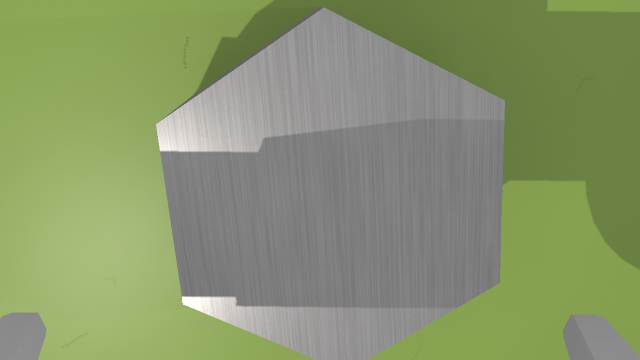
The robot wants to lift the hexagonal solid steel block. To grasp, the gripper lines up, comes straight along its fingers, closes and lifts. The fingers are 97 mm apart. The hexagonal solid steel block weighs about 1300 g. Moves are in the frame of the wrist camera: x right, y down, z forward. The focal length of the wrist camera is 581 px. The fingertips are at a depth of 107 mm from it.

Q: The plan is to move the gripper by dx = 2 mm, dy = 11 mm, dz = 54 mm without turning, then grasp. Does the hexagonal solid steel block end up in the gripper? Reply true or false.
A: false

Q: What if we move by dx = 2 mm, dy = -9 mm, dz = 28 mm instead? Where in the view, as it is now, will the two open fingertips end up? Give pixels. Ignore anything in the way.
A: (109, 252) and (526, 255)
